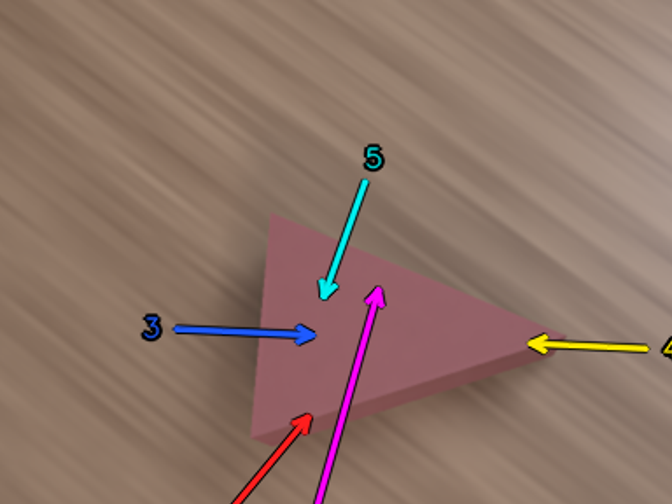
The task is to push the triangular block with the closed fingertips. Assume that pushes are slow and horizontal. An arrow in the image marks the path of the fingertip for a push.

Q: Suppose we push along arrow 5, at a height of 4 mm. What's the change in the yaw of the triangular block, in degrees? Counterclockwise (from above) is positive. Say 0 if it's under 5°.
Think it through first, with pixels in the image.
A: The push goes from (365, 181) to (323, 296).
In the image, it goes mostly down.
The center of mass is at (367, 337). Projected to the push's height, it's at (369, 343).
The push's line passes left of the center of mass.
Pushing down, left of the center of mass, turns it counterclockwise.
Answer: 35
